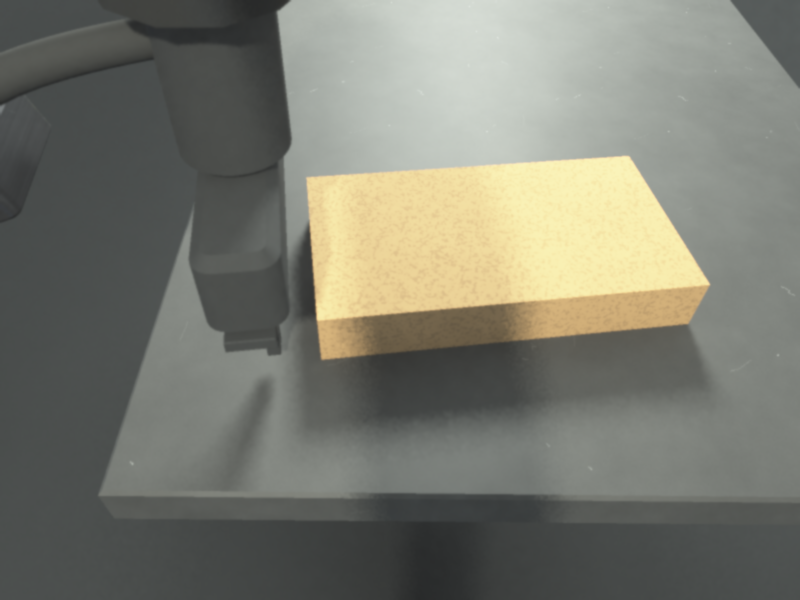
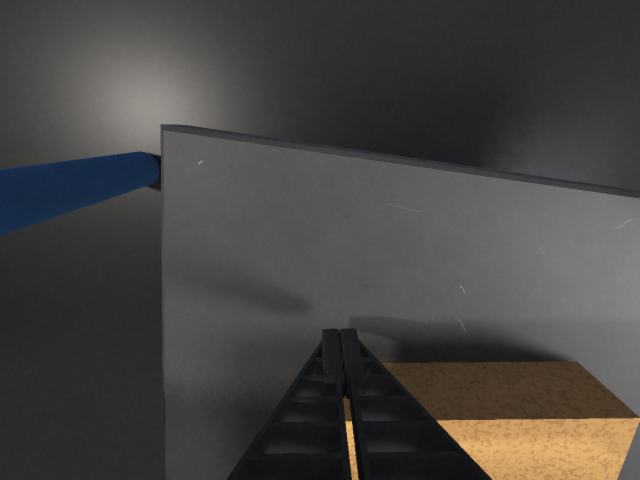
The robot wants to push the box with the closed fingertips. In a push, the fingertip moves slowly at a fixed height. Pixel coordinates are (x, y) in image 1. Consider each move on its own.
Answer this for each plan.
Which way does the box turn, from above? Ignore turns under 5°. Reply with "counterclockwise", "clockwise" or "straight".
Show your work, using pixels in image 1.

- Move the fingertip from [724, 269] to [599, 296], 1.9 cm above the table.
Center of mass: [490, 247]
Looking along the push, its line passes 5.6 cm left of the center of mass.
Pushing on the left turns it clockwise.
Answer: clockwise

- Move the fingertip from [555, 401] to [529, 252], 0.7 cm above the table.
Center of mass: [490, 247]
Looking along the push, its line passes 2.7 cm right of the center of mass.
Pushing on the right turns it counterclockwise.
Answer: counterclockwise

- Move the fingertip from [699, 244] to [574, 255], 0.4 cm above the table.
Center of mass: [490, 247]
The line of the push goes through the center of mass.
That leaves almost no lever to turn it.
Answer: straight

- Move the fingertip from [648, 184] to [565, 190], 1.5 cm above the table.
Center of mass: [490, 247]
Looking along the push, its line passes 5.2 cm right of the center of mass.
Pushing on the right turns it counterclockwise.
Answer: counterclockwise

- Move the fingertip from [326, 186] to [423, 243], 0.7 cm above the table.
Center of mass: [490, 247]
Looking along the push, its line passes 1.7 cm right of the center of mass.
Pushing on the right turns it counterclockwise.
Answer: counterclockwise

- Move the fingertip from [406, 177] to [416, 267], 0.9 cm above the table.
Center of mass: [490, 247]
Looking along the push, its line passes 4.7 cm right of the center of mass.
Pushing on the right turns it counterclockwise.
Answer: counterclockwise

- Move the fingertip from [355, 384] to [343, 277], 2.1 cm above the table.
Center of mass: [490, 247]
Looking along the push, its line passes 9.3 cm left of the center of mass.
Pushing on the left turns it clockwise.
Answer: clockwise

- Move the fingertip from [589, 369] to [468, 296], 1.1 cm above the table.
Center of mass: [490, 247]
Looking along the push, its line passes 3.8 cm left of the center of mass.
Pushing on the left turns it clockwise.
Answer: clockwise
